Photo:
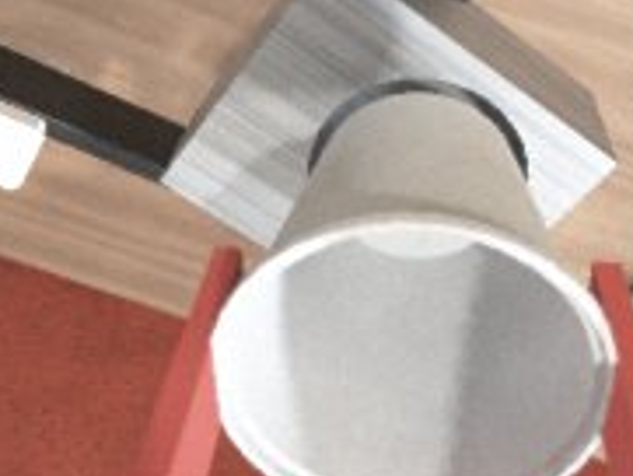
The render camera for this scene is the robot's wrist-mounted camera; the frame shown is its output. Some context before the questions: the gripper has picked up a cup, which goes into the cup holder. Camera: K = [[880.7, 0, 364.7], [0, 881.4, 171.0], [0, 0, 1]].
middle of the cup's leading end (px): (417, 180)
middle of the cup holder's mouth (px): (417, 178)
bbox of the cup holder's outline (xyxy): [308, 78, 528, 266]
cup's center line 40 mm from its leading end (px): (412, 338)
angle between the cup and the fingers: 0°
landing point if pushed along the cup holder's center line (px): (417, 178)
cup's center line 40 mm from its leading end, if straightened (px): (412, 338)
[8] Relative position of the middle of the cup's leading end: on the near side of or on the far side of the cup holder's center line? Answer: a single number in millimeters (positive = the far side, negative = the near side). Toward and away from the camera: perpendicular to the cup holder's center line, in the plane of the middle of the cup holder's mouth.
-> 0.0
